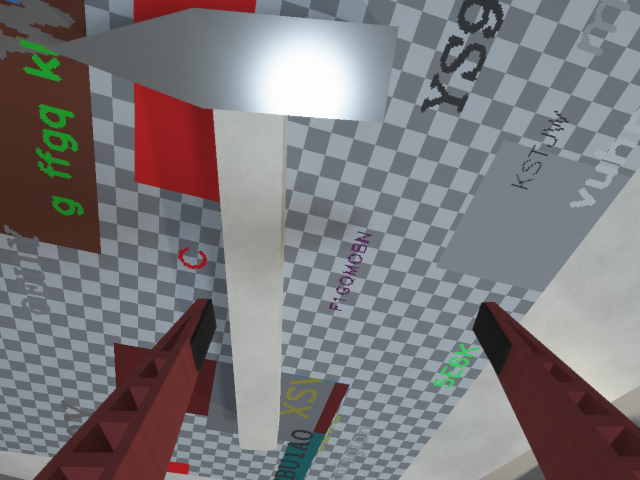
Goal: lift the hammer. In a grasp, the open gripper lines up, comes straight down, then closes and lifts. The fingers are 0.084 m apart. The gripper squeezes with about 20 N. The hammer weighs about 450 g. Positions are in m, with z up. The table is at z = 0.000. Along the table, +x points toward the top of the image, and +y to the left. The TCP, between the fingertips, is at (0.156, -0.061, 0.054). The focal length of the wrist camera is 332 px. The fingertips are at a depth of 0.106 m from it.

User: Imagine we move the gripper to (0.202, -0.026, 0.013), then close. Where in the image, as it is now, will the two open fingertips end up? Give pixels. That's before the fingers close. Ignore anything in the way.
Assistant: (128, 136) and (363, 141)

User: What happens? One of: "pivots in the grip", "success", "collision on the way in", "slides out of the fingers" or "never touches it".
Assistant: success
